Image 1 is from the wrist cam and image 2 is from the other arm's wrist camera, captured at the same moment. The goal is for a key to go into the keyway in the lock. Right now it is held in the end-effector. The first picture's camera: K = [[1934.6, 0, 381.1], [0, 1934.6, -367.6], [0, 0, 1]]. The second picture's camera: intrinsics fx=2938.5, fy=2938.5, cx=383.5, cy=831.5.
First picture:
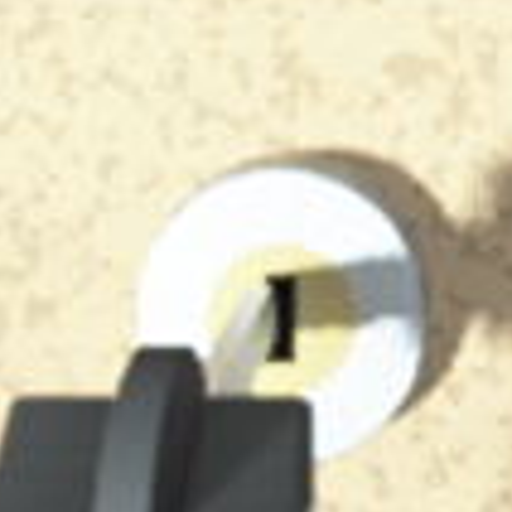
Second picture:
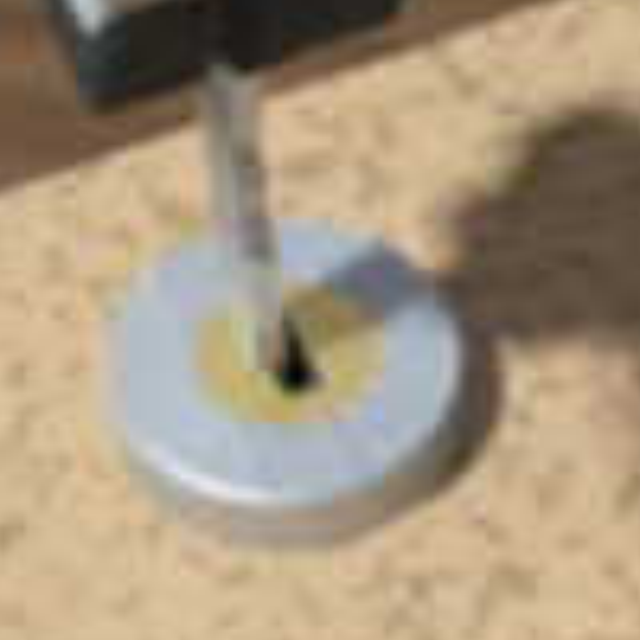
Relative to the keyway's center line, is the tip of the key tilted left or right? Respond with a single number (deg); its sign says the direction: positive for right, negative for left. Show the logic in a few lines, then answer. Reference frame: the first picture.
Tip at [263, 318]
30 mm back along its center line: [192, 454]
If it were straight, that would be at [214, 454]
The difference has a component of 20.0 px left
At about 15.12 px/mm, that's 20.0 / 15.12 = 1.3 mm
Its tail end leans asin(1.3 / 30) = 2° that way, so its tip points right
Answer: 2

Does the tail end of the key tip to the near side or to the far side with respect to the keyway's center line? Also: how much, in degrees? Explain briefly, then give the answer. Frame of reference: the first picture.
If it were straight, the key would be seen about 17° from end-on
It's seen about 19° from end-on
Its tail end leans 19 - 17 = 2° to the far side, so its tip points to the near side
Answer: 2° to the far side

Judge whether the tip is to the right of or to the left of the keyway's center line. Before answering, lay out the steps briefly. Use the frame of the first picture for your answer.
Tip at [263, 318], keyway at [280, 318]
Gap along the axis ≈ 0.2 mm
Pushed straight in, it lands at [263, 318]
Its miss has a component of 16.2 px left
Scale that way ≈ 12.26 px/mm
Offset = 16.2 / 12.26 = 1.3 mm
Answer: left
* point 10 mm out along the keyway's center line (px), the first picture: [267, 357]
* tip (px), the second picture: [264, 357]
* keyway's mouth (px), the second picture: [283, 353]
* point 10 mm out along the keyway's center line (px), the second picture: [278, 253]
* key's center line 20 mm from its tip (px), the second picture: [237, 154]
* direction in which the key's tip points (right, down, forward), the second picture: [0.05, 0.48, 0.88]
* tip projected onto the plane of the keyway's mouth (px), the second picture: [264, 359]

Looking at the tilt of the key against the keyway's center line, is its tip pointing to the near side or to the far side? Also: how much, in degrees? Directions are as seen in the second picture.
1° to the far side

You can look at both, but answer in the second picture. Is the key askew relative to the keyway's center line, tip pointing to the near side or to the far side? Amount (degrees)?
1° to the far side

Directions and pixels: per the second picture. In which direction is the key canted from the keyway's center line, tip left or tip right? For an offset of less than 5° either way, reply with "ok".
ok

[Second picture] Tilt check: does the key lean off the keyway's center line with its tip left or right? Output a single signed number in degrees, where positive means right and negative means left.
2
